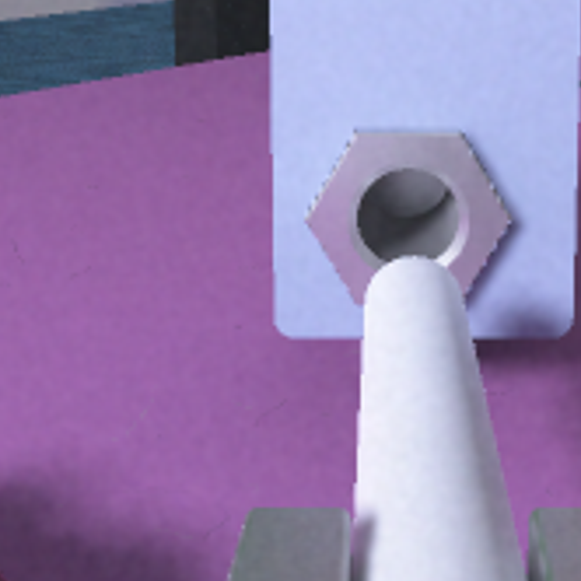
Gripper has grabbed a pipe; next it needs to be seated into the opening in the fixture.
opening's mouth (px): (408, 221)
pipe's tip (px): (414, 304)
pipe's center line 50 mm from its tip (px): (427, 460)
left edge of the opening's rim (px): (356, 224)
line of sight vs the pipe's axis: 18°
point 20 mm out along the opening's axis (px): (411, 264)
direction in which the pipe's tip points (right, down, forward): [0.00, -0.07, 1.00]
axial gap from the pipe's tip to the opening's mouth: 24.2 mm
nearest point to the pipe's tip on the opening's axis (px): (412, 275)
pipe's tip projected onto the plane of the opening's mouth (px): (410, 246)
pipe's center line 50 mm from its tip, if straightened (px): (427, 498)

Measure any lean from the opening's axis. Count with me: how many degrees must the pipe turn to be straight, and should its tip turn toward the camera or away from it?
5 degrees, toward the camera.

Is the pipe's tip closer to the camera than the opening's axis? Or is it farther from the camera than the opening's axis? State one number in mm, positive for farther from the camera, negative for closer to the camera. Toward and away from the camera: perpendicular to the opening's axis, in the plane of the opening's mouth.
4.3

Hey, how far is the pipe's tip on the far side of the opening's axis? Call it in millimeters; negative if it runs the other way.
4.3
